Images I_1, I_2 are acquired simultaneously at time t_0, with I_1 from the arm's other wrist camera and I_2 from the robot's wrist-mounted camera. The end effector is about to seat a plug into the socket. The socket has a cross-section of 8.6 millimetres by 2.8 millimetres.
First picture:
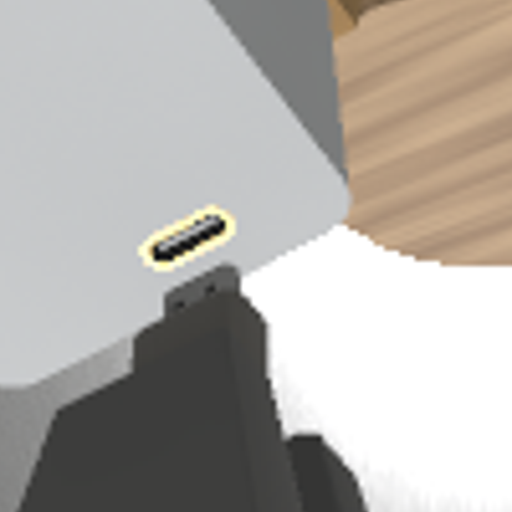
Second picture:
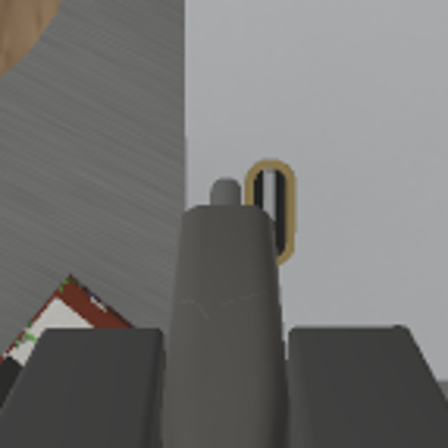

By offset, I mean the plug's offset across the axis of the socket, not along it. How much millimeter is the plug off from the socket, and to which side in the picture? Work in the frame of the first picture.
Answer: 1.4 mm to the right
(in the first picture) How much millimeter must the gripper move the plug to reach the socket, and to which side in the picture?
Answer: 1.4 mm to the left
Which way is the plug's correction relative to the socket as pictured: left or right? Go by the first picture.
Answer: Left
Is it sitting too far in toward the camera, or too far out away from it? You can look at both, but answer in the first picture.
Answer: Too far out away from it
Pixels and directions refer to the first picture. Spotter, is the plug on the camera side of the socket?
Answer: No
